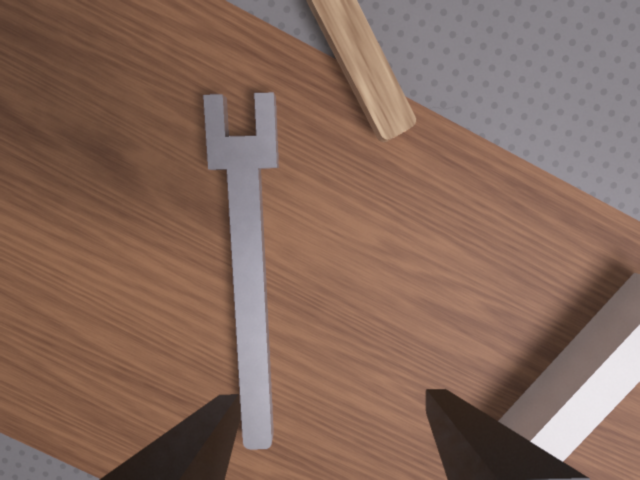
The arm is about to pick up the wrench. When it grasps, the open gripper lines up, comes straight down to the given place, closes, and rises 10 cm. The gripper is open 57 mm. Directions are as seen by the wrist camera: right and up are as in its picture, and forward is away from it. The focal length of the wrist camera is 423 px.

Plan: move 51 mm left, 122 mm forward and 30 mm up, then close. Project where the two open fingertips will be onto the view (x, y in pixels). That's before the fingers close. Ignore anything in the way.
(193, 275) and (289, 272)

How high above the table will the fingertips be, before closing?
7 mm

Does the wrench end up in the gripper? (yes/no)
yes

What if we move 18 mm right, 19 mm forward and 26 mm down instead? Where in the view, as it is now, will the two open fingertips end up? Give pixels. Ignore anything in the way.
(301, 456) and (463, 452)

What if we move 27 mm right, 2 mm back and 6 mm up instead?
(328, 386) and (518, 382)

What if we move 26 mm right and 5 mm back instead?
(323, 411) and (516, 406)

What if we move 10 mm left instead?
(207, 405) and (393, 400)

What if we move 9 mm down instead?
(240, 435) and (425, 431)

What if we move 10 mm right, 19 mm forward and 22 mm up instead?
(278, 322) and (440, 318)

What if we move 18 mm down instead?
(240, 462) and (425, 457)
